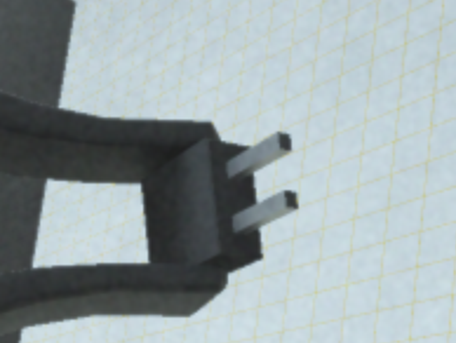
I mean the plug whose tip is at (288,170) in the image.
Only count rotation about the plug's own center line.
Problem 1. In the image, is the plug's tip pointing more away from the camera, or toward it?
Toward

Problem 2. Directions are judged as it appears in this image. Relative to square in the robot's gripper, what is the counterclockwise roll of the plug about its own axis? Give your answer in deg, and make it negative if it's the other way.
4

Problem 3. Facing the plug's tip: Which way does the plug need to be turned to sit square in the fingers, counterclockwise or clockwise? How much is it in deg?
4° clockwise
